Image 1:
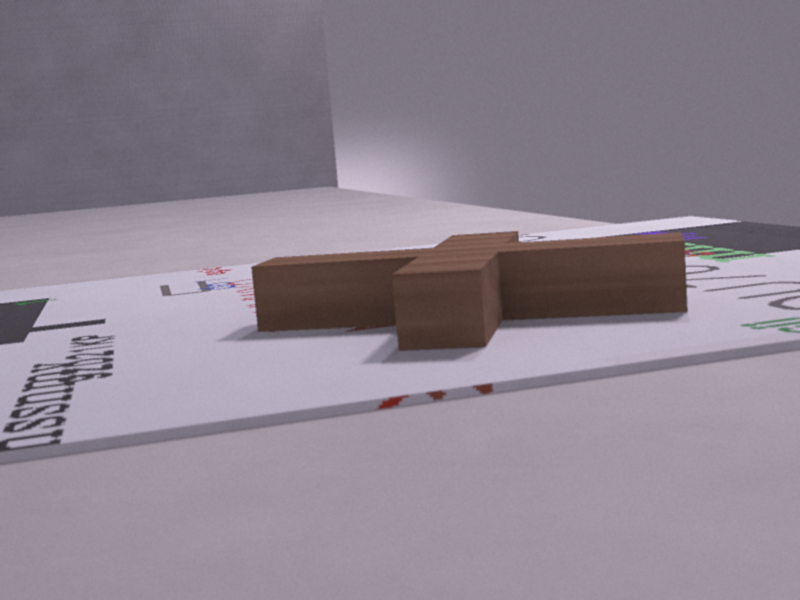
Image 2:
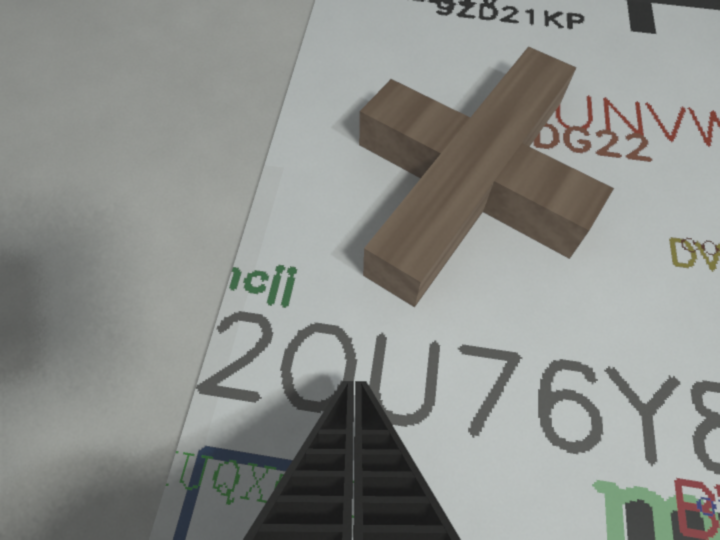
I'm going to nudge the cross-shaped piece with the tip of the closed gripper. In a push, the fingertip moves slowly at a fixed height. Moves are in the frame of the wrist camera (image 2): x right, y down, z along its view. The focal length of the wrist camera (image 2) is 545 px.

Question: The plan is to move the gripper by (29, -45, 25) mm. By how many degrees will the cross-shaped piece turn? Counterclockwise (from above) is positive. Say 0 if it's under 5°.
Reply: 0
